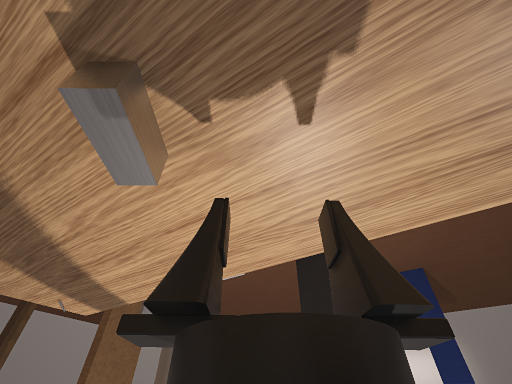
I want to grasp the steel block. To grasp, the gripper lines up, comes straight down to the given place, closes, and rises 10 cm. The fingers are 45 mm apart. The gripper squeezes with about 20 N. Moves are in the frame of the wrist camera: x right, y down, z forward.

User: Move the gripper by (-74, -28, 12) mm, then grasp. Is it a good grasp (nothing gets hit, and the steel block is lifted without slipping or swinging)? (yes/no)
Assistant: yes

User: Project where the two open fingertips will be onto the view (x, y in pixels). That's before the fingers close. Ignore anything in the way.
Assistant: (94, 153) and (178, 155)

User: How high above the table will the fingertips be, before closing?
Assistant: 13 mm
